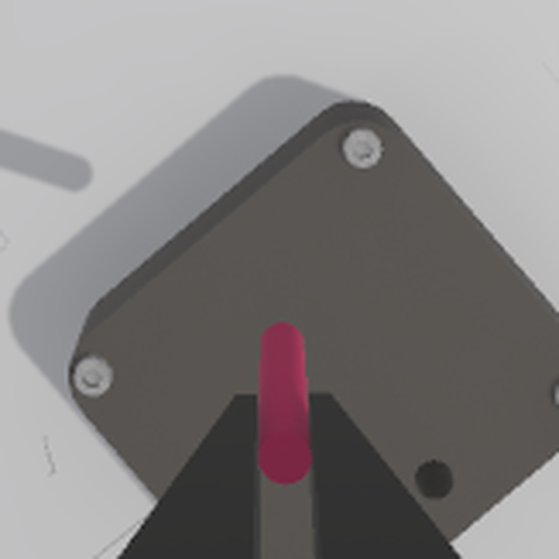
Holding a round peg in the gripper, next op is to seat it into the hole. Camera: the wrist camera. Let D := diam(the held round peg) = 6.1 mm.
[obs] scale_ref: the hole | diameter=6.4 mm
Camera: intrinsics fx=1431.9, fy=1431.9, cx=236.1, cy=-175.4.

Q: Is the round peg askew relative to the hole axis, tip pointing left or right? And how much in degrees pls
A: 0°

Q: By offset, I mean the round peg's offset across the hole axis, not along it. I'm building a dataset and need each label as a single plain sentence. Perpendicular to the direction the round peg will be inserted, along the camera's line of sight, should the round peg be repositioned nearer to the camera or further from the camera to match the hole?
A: It should be repositioned further from the camera.
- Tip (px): (281, 344)
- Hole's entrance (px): (434, 479)
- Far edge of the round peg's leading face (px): (285, 365)
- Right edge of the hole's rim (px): (453, 477)
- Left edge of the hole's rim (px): (414, 482)
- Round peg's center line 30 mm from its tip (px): (284, 438)
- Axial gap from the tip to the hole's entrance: 30.5 mm
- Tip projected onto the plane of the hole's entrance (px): (280, 273)
